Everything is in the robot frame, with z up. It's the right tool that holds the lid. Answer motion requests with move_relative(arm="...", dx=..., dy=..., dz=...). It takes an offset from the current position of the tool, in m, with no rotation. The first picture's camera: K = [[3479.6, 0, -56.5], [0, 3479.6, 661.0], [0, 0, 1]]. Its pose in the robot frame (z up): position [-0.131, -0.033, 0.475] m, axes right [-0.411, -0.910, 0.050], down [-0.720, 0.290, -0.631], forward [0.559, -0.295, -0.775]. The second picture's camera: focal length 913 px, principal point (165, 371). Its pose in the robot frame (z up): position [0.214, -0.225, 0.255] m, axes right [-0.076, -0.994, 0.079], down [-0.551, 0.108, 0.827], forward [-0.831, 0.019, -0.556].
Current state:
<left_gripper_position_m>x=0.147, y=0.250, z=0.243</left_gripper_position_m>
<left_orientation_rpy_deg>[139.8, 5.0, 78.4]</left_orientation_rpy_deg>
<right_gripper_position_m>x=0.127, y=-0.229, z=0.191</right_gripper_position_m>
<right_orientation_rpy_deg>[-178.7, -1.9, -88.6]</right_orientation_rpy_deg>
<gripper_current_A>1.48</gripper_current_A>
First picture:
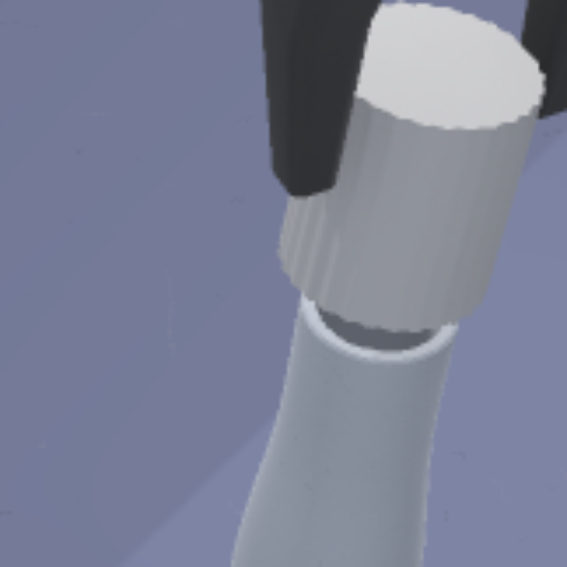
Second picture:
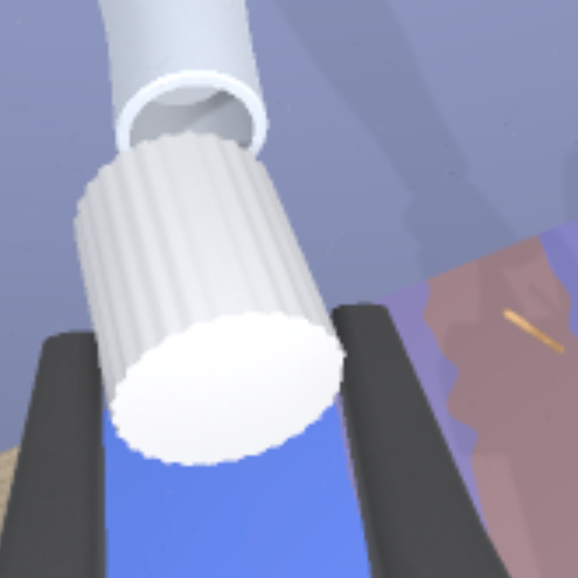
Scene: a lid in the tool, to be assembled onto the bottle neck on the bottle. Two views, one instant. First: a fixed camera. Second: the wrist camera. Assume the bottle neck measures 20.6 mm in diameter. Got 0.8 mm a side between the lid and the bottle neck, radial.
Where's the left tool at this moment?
x=0.147, y=0.250, z=0.243
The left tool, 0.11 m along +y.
move_relative(arm="left", dx=0.000, dy=0.110, dz=0.000)
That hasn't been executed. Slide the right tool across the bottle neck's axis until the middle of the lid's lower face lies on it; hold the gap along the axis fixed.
move_relative(arm="right", dx=0.003, dy=-0.003, dz=0.000)
